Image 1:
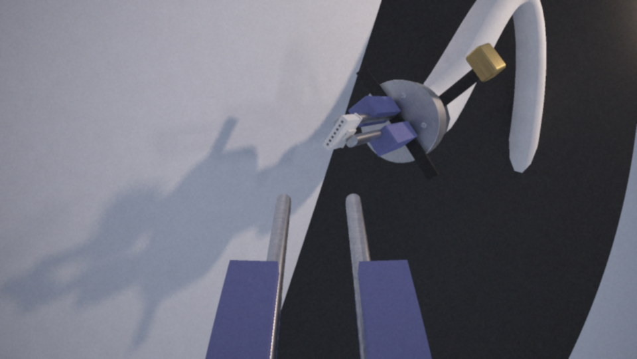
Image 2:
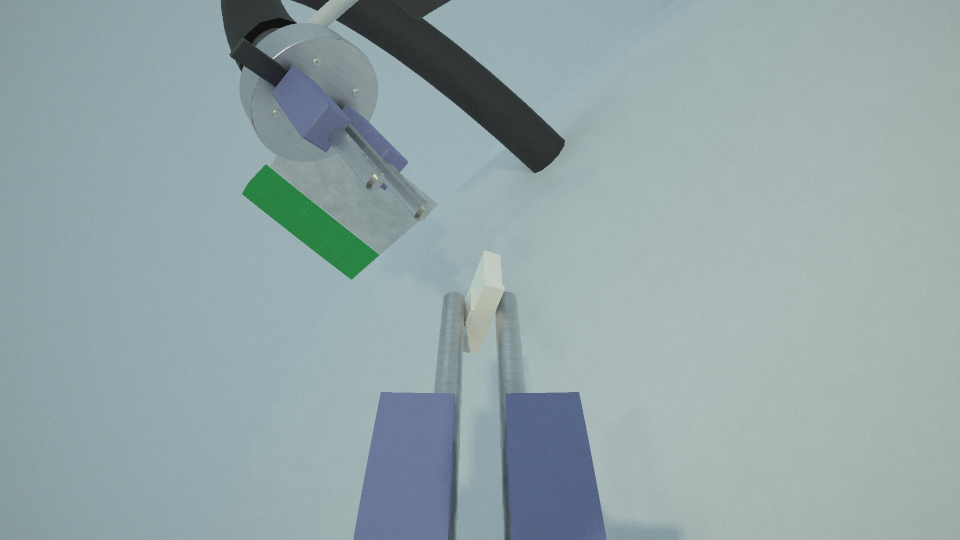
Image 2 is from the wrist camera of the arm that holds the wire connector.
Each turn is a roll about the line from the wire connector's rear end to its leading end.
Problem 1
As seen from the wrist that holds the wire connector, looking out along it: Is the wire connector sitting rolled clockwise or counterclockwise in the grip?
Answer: clockwise
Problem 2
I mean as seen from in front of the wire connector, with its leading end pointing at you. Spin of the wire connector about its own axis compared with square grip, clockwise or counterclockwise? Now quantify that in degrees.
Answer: 18 degrees counterclockwise
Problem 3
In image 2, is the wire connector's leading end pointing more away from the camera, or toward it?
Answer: away
